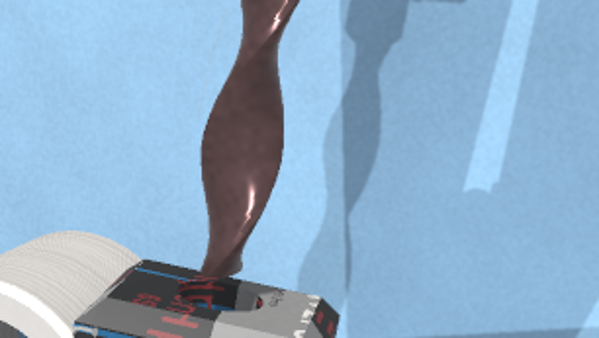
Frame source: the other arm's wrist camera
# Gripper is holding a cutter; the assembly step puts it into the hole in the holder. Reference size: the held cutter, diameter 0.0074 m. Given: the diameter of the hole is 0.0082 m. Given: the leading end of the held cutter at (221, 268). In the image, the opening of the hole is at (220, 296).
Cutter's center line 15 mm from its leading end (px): (249, 107)
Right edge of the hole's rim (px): (263, 303)
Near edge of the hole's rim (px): (217, 310)
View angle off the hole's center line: 72 degrees
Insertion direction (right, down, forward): [-0.15, 0.89, 0.44]
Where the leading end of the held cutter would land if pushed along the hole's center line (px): (218, 289)
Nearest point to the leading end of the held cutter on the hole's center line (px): (223, 275)

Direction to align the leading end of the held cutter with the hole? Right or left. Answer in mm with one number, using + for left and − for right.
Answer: -0.3

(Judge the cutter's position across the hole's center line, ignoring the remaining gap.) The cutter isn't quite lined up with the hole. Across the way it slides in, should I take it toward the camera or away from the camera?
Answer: toward
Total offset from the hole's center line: 2.0 mm
